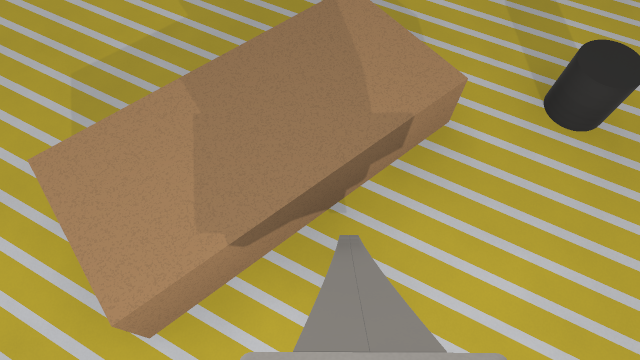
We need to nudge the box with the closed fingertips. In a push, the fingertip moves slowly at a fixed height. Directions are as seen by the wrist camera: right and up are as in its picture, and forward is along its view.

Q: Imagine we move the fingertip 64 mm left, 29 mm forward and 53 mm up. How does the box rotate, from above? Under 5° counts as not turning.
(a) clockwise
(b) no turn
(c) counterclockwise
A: a

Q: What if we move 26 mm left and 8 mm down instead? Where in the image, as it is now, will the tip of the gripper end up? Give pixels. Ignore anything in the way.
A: (292, 258)

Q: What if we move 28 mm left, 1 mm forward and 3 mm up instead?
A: (288, 234)

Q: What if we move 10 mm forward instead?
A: (347, 238)
